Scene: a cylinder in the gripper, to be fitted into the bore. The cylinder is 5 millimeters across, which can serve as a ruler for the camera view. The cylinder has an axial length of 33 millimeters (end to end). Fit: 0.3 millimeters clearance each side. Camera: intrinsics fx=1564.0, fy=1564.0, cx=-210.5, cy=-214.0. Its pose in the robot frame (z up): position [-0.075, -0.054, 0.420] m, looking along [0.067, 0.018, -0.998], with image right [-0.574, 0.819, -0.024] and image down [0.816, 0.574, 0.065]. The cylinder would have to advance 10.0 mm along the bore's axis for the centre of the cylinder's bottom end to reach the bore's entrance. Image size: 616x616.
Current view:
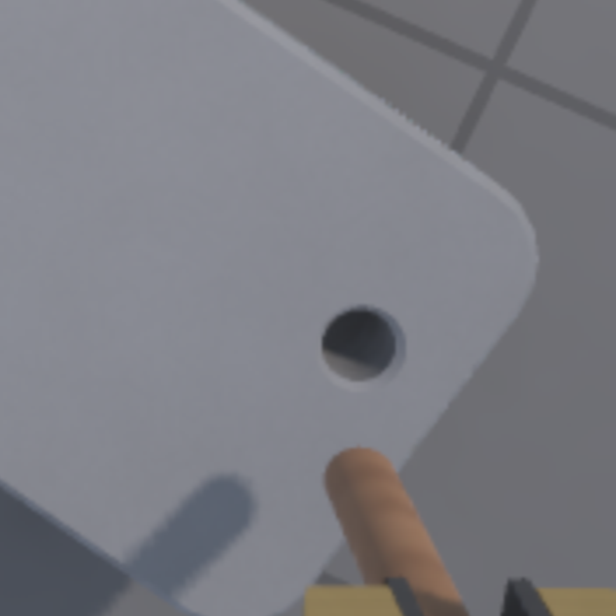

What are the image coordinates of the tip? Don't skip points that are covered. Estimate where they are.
(358, 476)
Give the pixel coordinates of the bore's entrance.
(361, 348)
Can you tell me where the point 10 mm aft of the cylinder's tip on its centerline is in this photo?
(396, 559)
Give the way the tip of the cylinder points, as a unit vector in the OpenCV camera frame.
[0.11, -0.10, 0.99]
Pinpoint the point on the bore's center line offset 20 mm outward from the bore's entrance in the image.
(468, 481)
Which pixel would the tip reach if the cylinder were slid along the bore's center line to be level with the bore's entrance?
(314, 410)
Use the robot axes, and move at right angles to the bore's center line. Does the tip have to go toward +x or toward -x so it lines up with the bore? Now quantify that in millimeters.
6 mm -x
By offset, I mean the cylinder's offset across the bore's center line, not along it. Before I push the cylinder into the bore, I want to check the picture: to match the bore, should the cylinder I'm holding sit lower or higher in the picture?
higher
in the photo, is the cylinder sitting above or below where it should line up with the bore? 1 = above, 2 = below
2
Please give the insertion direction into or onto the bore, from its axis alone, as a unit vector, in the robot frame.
[0.00, 0.00, -1.00]
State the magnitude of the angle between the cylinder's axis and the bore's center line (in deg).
5
